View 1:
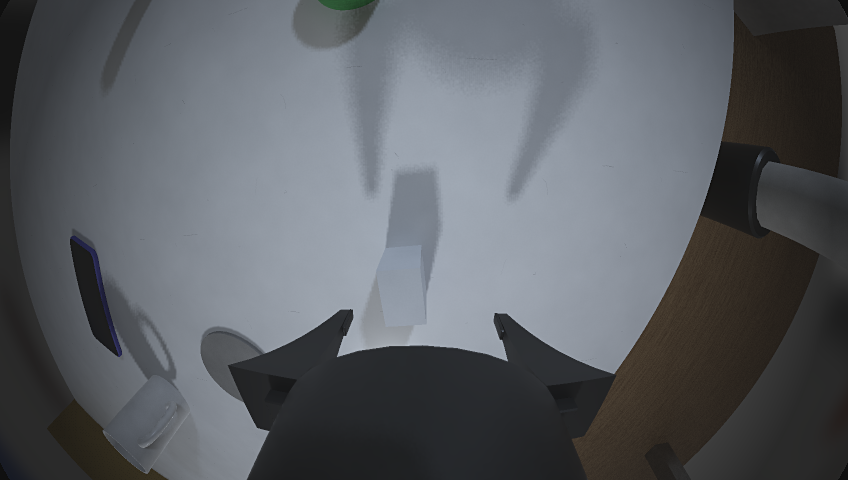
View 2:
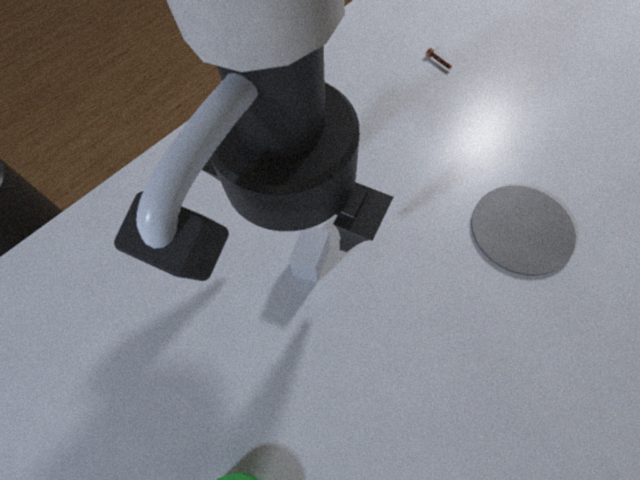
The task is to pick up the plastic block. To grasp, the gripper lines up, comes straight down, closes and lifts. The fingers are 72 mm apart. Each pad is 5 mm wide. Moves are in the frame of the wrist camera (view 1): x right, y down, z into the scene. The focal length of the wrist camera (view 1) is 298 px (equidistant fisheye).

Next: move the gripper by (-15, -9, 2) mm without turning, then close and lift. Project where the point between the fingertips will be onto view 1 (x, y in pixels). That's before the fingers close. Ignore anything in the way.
(393, 297)

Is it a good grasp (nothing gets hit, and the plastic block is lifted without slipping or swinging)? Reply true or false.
false
